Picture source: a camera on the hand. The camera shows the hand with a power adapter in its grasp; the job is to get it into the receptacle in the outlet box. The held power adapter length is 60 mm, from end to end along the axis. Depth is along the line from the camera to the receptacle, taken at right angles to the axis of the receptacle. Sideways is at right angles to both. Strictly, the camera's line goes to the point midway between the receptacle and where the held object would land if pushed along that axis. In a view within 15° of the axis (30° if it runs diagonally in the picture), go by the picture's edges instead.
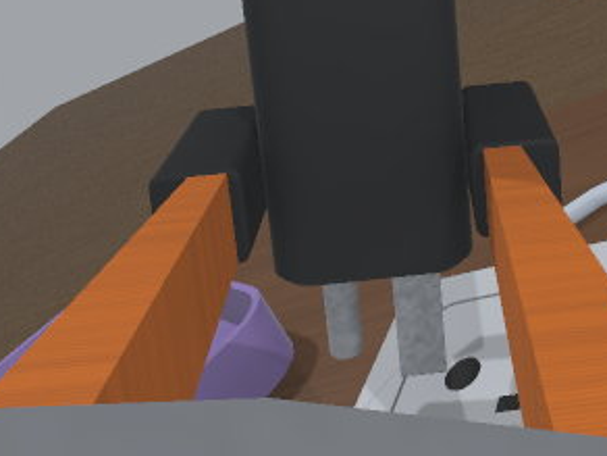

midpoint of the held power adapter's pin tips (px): [387, 346]
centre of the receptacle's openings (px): [498, 367]
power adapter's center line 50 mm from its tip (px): [355, 9]
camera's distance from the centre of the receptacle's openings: 12.8 cm
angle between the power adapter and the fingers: 90 degrees
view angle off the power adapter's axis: 54 degrees
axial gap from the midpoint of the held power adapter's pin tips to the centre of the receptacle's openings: 8.1 mm
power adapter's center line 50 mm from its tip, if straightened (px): [209, 53]
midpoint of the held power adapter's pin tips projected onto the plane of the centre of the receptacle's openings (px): [413, 389]
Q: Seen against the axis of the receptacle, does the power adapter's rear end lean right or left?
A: right
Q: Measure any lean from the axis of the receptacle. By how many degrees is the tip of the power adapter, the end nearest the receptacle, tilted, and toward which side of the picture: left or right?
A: 22° to the left
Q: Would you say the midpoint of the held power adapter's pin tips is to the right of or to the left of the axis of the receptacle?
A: left
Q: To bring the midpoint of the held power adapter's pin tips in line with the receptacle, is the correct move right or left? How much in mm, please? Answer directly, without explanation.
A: right, 11.6 mm
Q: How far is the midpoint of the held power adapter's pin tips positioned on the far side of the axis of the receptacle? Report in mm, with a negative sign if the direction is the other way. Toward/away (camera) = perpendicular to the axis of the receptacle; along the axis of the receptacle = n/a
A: 7.7
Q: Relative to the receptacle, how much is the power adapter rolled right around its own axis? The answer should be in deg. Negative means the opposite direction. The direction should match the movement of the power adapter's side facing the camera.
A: 22
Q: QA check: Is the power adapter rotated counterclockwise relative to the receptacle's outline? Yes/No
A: Yes
